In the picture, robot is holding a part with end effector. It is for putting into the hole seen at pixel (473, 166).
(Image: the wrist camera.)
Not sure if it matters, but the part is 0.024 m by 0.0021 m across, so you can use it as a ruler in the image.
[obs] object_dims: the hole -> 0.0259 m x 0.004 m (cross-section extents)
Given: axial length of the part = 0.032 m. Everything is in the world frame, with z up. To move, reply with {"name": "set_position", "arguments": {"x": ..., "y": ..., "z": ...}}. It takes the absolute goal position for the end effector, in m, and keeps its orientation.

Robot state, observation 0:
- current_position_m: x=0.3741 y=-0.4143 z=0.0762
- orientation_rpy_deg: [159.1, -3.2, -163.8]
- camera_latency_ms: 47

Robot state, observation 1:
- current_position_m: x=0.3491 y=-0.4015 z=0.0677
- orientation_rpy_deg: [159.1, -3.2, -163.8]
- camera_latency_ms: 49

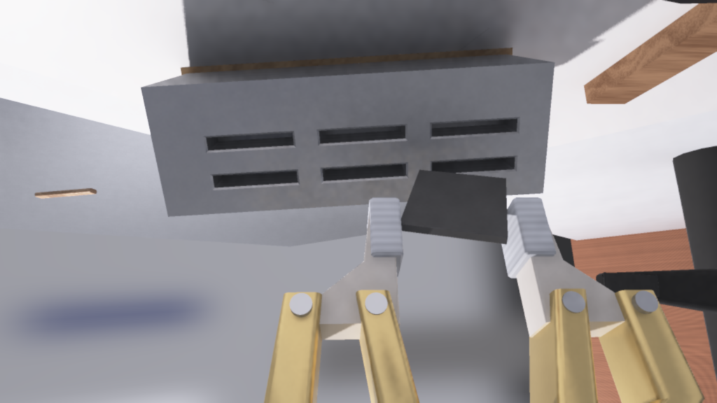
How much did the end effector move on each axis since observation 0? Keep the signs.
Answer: x=-0.0250 y=0.0128 z=-0.0085
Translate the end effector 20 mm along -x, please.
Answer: {"name": "set_position", "arguments": {"x": 0.3291, "y": -0.4015, "z": 0.0677}}
